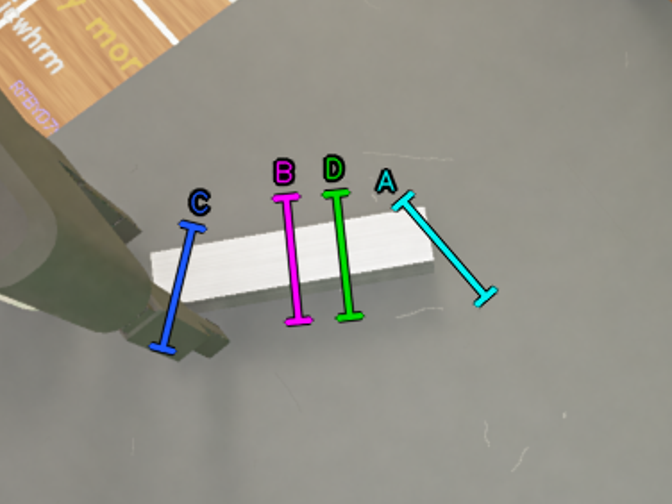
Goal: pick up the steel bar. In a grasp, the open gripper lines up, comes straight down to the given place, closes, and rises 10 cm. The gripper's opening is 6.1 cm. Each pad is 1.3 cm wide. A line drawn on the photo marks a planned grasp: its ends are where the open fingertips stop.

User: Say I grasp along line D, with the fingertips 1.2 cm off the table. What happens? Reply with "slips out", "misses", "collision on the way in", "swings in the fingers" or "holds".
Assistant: holds
